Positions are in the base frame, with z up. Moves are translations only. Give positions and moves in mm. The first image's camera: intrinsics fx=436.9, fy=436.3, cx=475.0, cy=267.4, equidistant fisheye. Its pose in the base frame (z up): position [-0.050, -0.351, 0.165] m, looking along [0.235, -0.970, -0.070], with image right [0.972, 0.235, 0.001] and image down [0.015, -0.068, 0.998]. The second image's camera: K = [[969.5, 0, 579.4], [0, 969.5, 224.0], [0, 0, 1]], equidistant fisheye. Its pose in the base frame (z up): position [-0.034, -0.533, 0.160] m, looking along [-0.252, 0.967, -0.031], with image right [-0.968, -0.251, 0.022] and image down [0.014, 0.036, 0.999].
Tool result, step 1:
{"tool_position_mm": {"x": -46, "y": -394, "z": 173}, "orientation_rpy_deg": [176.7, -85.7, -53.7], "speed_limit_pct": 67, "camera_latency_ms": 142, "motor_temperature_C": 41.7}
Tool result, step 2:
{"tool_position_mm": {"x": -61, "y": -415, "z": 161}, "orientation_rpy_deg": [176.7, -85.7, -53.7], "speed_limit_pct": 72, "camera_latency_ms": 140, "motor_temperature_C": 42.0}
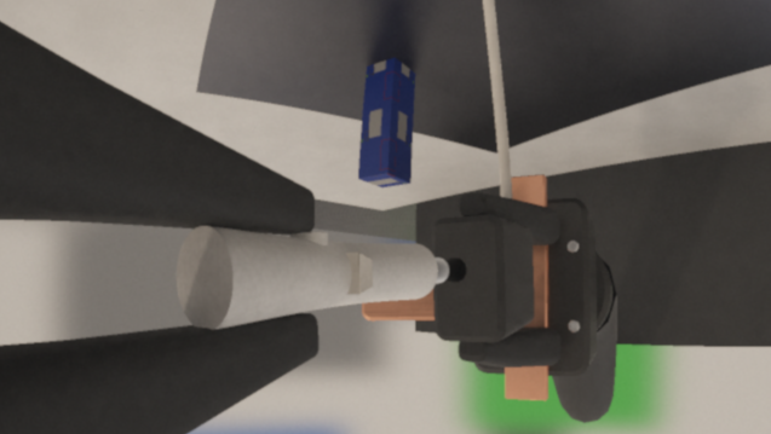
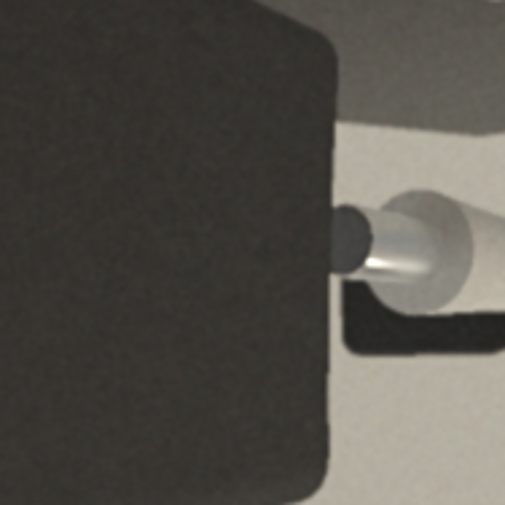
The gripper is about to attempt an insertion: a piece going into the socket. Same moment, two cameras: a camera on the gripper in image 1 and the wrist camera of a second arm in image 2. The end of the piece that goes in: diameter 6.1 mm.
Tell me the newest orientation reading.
[176.7, -85.7, -53.7]
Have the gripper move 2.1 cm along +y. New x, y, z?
{"x": -61, "y": -394, "z": 161}
